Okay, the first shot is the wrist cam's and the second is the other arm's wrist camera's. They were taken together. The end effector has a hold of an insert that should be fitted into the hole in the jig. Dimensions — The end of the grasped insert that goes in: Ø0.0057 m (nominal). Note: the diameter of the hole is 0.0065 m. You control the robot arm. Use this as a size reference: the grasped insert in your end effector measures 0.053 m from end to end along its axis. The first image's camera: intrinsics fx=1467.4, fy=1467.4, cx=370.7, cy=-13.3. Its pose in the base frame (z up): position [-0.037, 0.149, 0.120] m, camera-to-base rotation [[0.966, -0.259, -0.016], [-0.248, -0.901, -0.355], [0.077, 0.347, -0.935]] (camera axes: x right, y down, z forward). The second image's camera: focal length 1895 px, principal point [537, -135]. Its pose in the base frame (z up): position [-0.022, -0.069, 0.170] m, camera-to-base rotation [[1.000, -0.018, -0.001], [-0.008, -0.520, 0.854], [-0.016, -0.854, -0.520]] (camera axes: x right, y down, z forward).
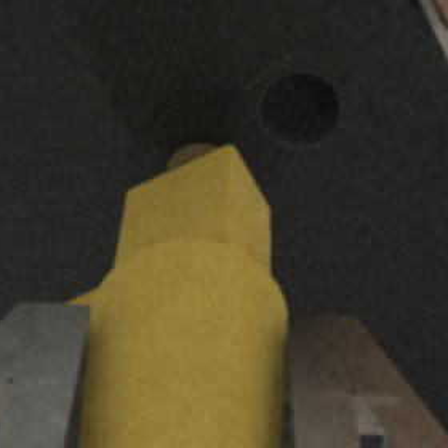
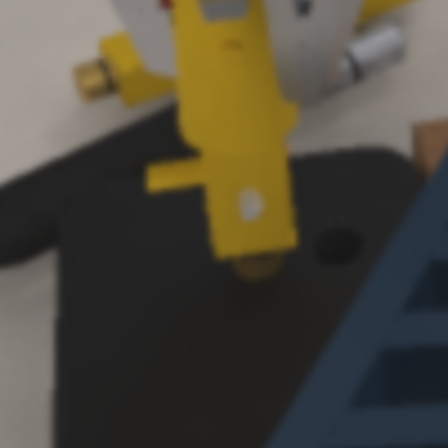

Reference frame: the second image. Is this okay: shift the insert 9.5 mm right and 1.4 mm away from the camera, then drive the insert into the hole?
Yes. It's already straight, so go ahead.
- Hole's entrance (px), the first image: [299, 110]
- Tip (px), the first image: [201, 174]
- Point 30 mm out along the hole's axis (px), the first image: [315, 322]
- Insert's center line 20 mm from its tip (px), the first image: [190, 311]
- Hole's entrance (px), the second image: [337, 245]
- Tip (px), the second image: [258, 263]
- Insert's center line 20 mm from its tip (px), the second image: [241, 130]
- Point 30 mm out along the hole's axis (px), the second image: [318, 42]
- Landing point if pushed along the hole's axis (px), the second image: [258, 264]
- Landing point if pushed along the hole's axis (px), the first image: [201, 173]
